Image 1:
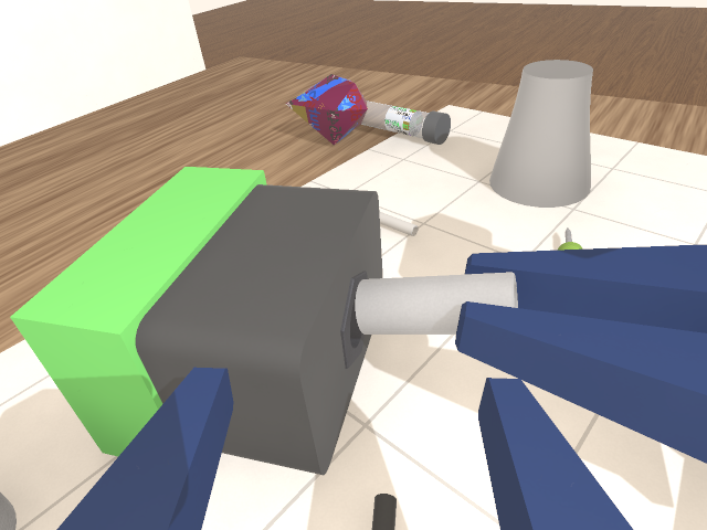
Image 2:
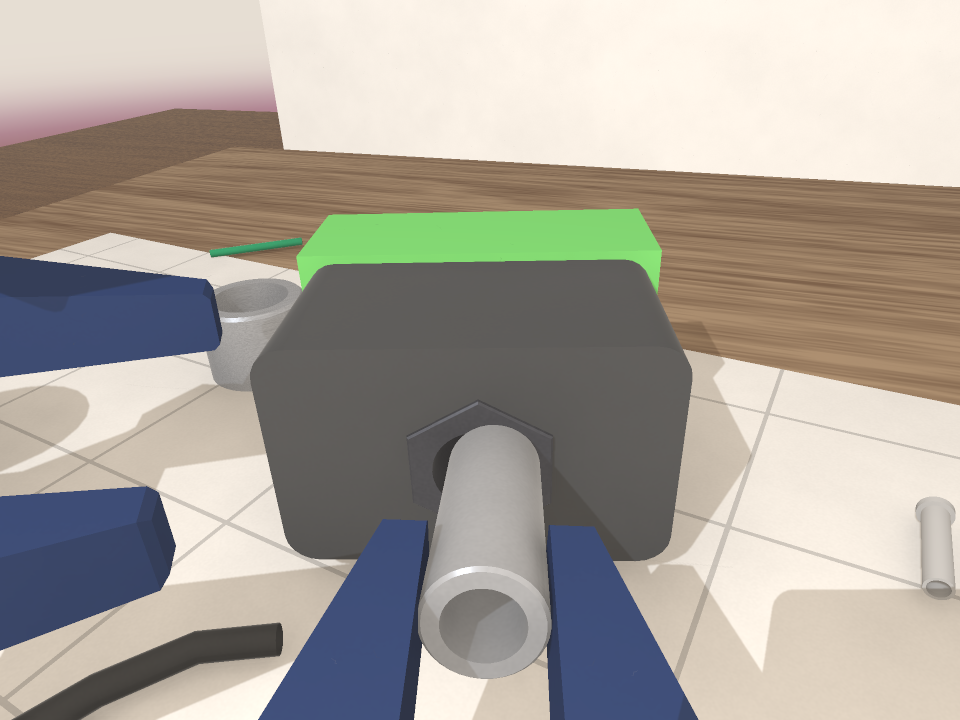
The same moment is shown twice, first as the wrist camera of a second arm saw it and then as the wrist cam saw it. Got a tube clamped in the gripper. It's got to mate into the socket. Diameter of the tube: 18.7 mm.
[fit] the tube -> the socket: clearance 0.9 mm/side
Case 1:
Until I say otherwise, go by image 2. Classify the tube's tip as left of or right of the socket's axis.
right

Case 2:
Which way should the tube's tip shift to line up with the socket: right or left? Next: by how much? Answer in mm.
left, 2.8 mm

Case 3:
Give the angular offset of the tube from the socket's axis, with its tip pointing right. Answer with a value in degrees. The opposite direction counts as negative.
1.1

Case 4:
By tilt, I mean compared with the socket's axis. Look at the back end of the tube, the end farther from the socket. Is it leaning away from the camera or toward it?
Toward it

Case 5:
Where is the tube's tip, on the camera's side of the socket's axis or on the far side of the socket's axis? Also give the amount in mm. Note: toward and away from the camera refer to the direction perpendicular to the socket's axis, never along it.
camera's side, 3.1 mm
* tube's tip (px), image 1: [365, 306]
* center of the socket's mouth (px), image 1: [358, 318]
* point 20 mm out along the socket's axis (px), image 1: [417, 325]
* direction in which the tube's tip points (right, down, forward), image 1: [-0.93, 0.06, 0.37]
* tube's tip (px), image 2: [494, 466]
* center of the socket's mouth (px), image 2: [480, 472]
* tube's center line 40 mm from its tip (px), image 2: [486, 588]
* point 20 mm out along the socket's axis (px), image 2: [476, 540]
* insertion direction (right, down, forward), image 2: [0.04, -0.48, 0.88]
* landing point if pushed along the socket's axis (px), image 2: [494, 461]
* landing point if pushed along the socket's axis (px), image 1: [359, 306]
